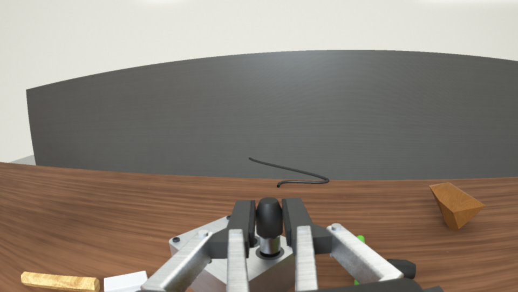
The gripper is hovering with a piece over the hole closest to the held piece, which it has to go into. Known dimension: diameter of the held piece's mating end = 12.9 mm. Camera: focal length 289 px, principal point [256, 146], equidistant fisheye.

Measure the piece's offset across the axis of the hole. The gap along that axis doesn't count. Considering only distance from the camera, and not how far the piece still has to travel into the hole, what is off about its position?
It is too close to the camera
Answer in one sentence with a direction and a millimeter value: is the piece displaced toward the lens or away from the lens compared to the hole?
It is displaced 3 mm toward the lens.
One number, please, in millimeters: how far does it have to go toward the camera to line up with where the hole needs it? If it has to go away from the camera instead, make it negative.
-3 mm
